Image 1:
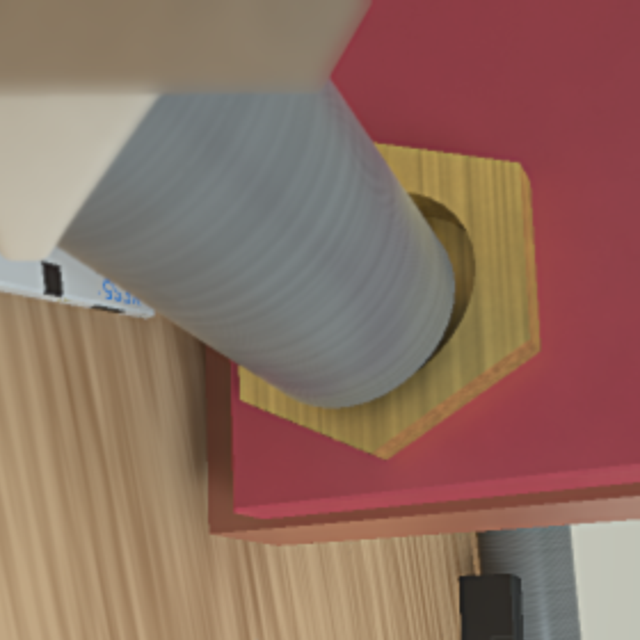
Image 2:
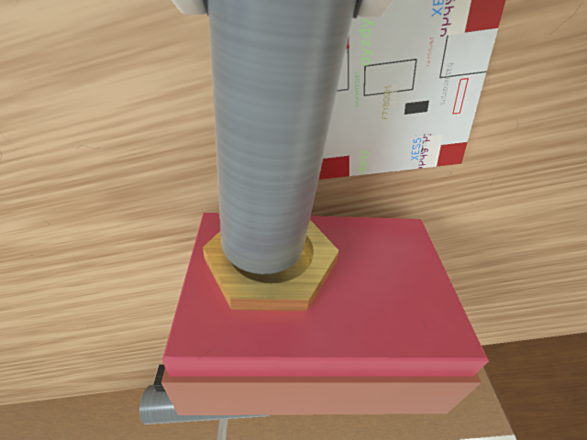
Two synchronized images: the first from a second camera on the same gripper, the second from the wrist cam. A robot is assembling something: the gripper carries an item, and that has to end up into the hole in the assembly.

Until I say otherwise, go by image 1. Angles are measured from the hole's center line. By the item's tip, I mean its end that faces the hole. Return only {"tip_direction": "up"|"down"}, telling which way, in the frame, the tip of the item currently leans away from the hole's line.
{"tip_direction": "down"}
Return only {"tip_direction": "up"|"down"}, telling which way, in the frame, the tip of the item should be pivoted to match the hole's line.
{"tip_direction": "up"}
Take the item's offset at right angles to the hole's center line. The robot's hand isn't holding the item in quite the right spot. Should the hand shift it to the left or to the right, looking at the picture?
It should shift it to the right.
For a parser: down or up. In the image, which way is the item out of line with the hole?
down
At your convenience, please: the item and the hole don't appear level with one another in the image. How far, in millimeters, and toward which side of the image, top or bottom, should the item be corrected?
Toward the top, 3.6 mm
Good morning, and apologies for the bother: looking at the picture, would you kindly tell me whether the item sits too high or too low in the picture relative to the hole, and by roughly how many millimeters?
Too low, by 3.6 mm
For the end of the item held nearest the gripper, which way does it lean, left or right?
right
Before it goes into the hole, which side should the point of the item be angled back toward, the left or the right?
It should be angled back toward the right.
